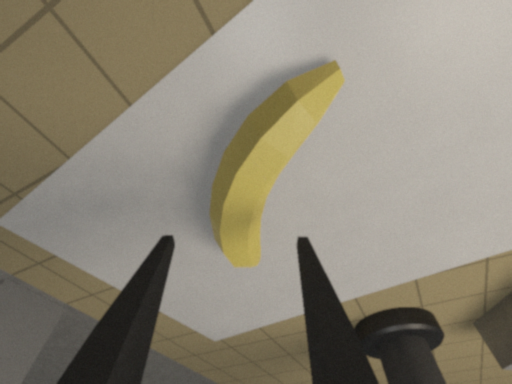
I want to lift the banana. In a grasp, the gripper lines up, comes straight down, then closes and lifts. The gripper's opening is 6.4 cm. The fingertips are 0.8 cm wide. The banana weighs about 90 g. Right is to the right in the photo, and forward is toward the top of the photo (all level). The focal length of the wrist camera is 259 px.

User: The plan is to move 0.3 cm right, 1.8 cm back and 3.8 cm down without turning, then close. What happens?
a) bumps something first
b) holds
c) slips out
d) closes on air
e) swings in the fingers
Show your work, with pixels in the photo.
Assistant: Open fingertips: (197, 214) and (292, 215)
Their height above the table: 1.1 cm
Way in: clear.
The fingers overlap it by 1.9 cm from their tips.
Width at the pads: 3.4 cm
Once gripped, the pads press on it head-on.
Weight: about 90 g
Center of mass: (251, 192), 2.3 cm horizontally from the middle of where it's gripped
The pads can hold that.
Answer: b
